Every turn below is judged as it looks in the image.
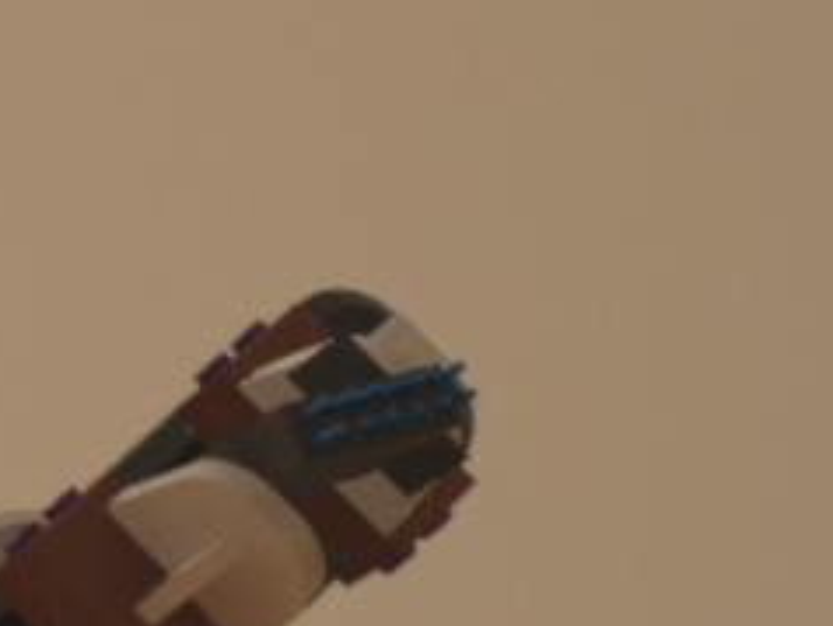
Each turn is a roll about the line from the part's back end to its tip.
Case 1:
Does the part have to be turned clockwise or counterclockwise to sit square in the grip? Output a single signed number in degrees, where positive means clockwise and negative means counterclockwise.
-24.8
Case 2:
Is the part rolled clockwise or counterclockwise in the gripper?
Clockwise
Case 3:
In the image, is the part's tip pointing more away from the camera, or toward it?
Toward
